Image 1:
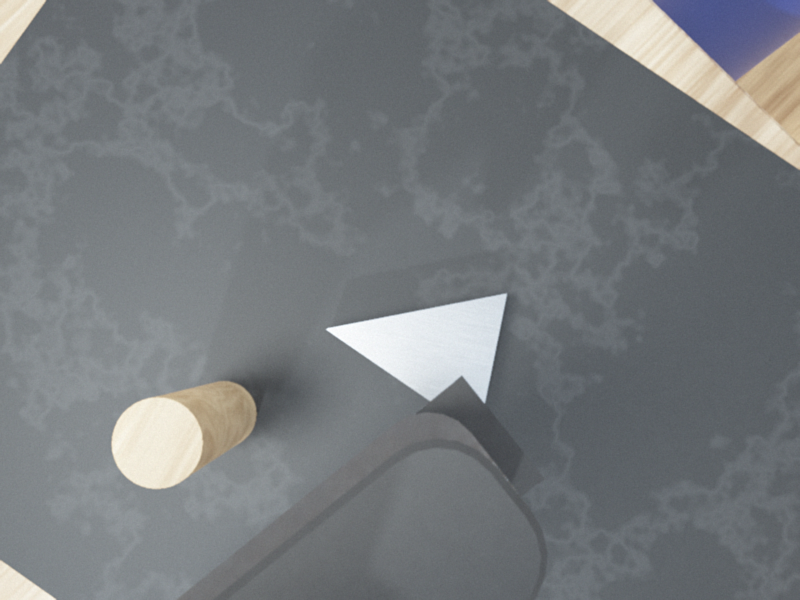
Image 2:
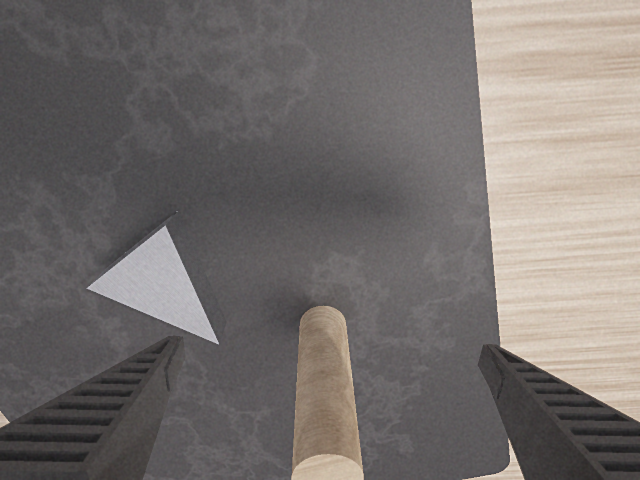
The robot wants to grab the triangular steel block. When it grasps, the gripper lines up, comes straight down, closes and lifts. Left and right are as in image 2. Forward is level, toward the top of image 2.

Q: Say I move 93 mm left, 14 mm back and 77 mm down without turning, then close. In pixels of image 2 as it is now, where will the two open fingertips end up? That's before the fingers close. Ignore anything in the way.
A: [51, 271] and [244, 277]

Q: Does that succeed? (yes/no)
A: yes

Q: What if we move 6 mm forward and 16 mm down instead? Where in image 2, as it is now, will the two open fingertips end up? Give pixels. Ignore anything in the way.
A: [195, 305] and [466, 313]

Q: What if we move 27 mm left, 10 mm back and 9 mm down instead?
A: [120, 352] and [393, 359]

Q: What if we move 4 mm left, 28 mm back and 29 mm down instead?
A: [204, 354] and [435, 360]

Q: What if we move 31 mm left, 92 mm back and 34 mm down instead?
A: [168, 446] and [365, 450]

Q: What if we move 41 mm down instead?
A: [212, 282] and [444, 289]

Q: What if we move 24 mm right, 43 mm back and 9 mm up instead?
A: [261, 456] and [534, 461]
